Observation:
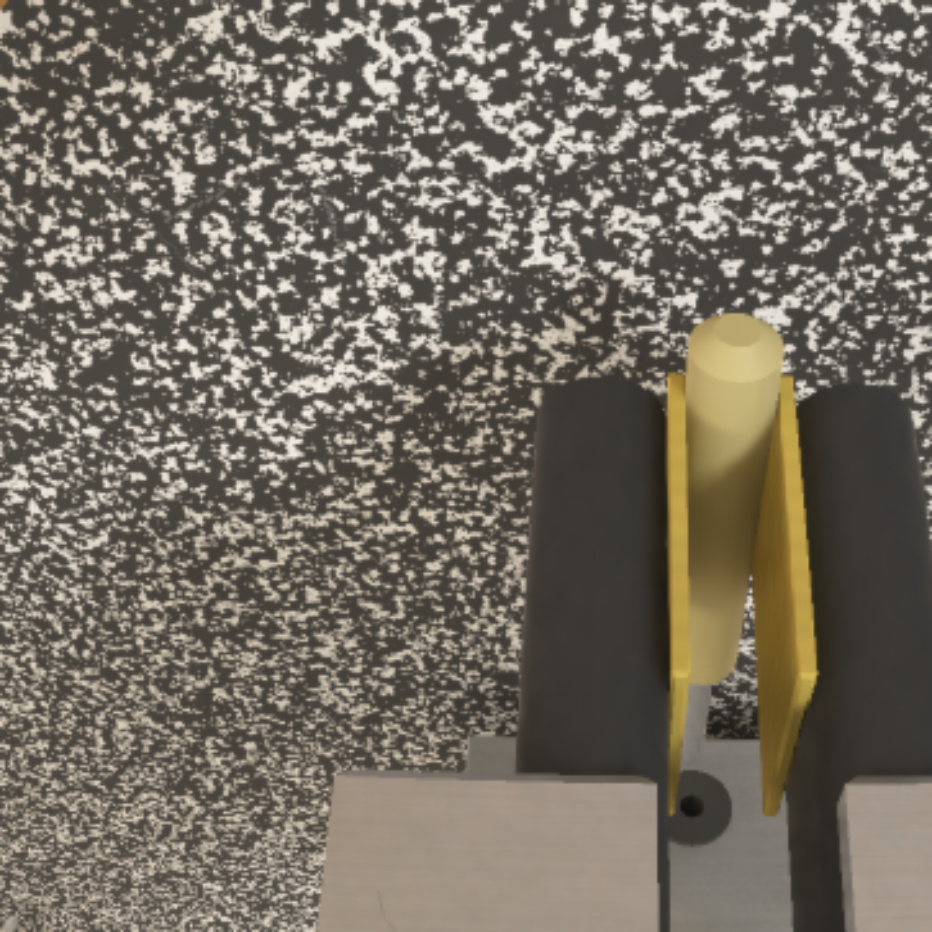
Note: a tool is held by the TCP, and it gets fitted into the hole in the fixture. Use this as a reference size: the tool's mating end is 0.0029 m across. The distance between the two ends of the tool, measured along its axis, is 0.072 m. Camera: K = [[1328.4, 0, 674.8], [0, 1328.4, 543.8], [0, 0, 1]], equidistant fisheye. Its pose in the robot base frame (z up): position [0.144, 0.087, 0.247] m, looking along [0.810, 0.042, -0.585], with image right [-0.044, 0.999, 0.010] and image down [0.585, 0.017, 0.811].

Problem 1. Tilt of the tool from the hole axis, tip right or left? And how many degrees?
0°
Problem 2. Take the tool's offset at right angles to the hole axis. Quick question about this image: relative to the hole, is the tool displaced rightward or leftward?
It's displaced leftward.
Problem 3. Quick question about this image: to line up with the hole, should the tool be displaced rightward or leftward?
It should be displaced rightward.
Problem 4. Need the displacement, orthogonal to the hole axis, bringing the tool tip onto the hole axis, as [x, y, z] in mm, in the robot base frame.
[0.0, 1.2, -1.7]
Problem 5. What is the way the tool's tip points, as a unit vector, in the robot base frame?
[1.00, 0.00, 0.00]
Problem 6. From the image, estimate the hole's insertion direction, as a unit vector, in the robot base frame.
[1.00, 0.00, 0.00]
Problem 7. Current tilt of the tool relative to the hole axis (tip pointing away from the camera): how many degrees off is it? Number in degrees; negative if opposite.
0
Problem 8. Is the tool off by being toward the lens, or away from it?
Toward the lens, 2 mm.
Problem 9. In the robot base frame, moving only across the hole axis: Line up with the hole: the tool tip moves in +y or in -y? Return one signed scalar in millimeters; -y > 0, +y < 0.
-1
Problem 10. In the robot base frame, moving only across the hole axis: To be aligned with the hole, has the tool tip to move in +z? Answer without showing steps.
no
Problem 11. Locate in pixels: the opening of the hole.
(691, 806)
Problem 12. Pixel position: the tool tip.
(689, 763)
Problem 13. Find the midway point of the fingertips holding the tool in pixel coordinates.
(720, 465)
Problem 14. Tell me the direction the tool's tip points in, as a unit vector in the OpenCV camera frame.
[-0.04, 0.59, 0.81]
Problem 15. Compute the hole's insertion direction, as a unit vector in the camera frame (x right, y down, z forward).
[-0.04, 0.59, 0.81]
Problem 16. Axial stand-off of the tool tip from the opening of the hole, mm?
16 mm
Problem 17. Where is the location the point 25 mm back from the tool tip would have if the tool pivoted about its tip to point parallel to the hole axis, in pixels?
(702, 655)
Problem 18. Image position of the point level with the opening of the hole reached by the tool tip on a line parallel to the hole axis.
(682, 818)
